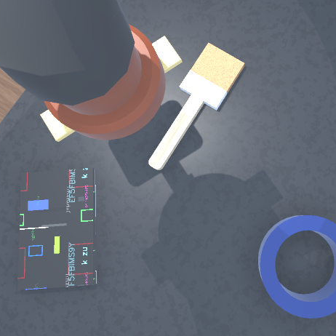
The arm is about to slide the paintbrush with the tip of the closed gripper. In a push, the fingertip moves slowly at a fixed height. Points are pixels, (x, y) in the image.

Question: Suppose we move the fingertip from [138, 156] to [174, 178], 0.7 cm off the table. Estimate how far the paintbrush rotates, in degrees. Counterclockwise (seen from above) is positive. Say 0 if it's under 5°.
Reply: 20
